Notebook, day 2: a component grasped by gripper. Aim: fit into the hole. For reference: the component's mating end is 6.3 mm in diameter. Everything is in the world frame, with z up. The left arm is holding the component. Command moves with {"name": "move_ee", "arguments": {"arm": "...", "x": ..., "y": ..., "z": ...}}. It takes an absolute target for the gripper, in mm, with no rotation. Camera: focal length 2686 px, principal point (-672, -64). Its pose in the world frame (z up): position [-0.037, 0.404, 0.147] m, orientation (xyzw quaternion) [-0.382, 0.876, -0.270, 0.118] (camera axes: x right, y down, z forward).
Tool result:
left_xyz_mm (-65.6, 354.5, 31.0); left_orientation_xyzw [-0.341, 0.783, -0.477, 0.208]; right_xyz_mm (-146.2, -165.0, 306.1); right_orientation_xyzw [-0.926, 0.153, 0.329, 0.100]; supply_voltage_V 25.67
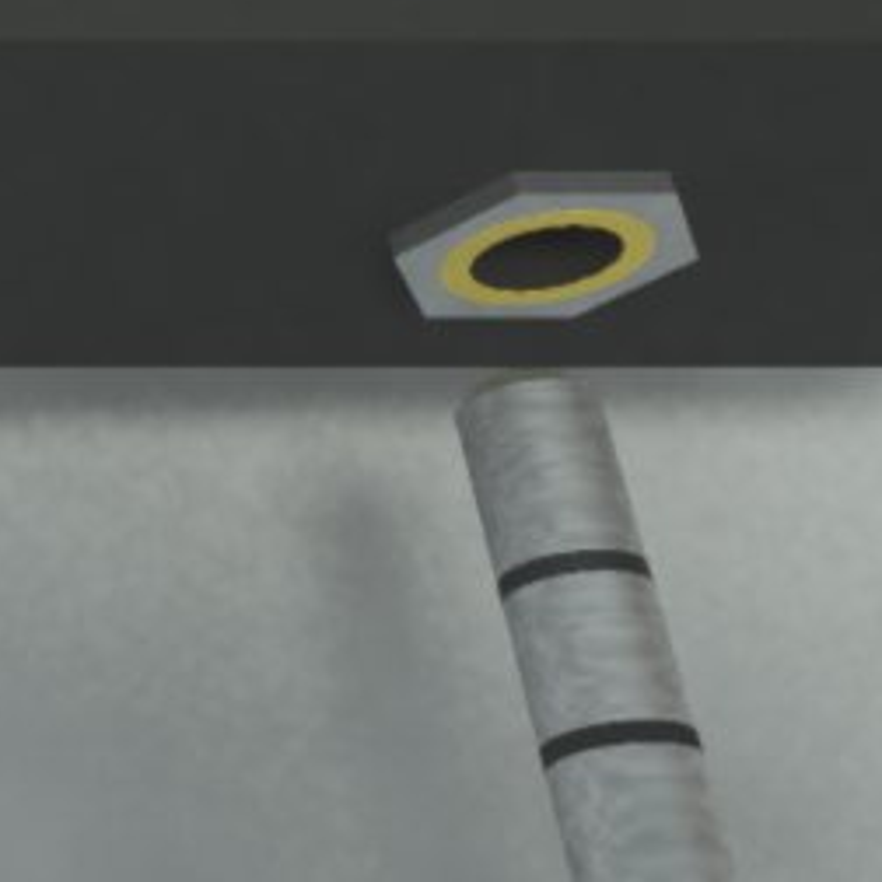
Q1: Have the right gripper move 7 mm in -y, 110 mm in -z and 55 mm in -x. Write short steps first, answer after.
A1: Now at (-146.2, -165.0, 306.1)
Move by (-55.0, -7.0, -110.0)
x: -146.2 - 55.0 = -201.2
y: -165.0 - 7.0 = -172.0
z: 306.1 - 110.0 = 196.1
So: {"name": "move_ee", "arguments": {"arm": "right", "x": -201.2, "y": -172.0, "z": 196.1}}
